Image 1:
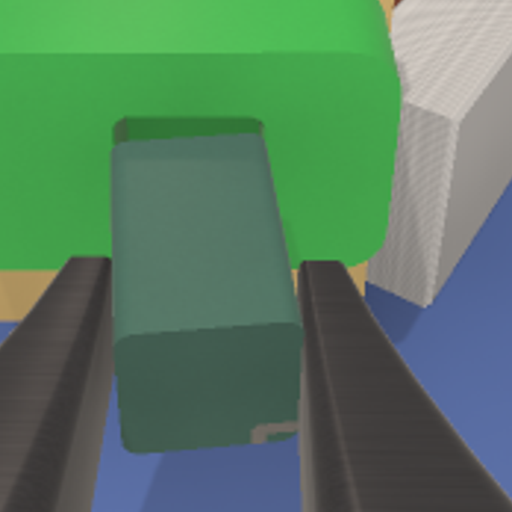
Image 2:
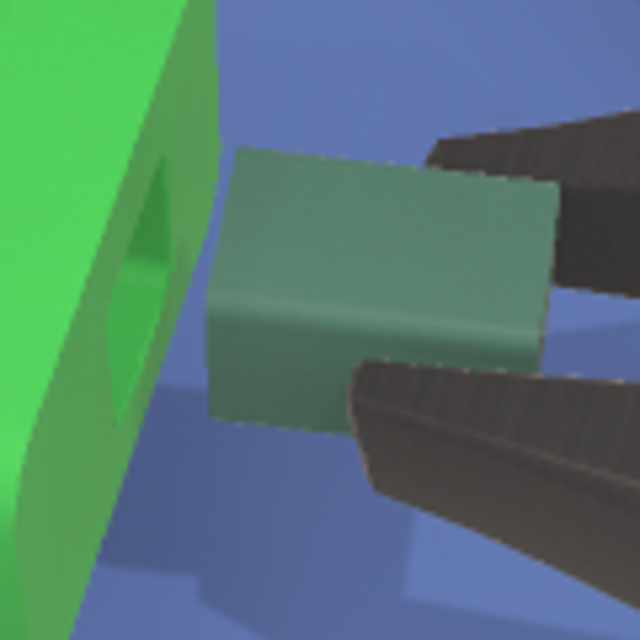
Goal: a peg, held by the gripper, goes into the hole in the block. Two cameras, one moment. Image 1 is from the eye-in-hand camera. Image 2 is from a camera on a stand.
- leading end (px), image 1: (189, 196)
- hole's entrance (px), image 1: (190, 175)
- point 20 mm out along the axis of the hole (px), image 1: (186, 283)
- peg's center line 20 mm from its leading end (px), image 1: (202, 313)
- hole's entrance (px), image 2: (141, 292)
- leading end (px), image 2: (224, 283)
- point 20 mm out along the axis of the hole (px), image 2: (341, 332)
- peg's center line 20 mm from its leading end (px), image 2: (431, 308)
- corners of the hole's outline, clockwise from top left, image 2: (165, 146), (172, 273), (117, 435), (106, 312)
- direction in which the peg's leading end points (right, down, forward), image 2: [-0.99, -0.12, 0.08]
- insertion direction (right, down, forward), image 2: [-0.97, -0.20, 0.13]
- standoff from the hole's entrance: 8.3 mm
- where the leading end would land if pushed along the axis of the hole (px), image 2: (140, 266)
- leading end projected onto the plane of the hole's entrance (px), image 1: (191, 154)
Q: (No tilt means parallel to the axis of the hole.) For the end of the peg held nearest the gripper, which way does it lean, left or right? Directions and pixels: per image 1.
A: right
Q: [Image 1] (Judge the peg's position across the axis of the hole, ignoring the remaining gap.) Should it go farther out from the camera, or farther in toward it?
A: Farther out from the camera, 3.8 mm.
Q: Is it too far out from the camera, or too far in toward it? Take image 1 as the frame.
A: Too far in toward the camera, 3.8 mm.
